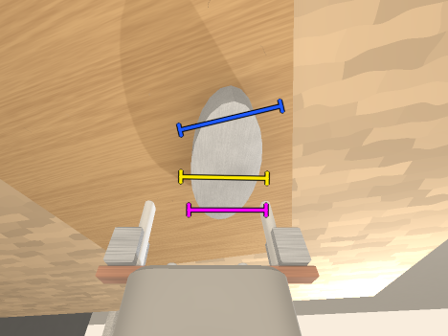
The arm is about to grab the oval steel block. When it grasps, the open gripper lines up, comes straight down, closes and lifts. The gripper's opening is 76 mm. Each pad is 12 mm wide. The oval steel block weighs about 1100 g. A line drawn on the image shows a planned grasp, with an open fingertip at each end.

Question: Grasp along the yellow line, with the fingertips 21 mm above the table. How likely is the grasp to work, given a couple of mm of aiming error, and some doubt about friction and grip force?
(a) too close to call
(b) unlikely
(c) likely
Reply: c
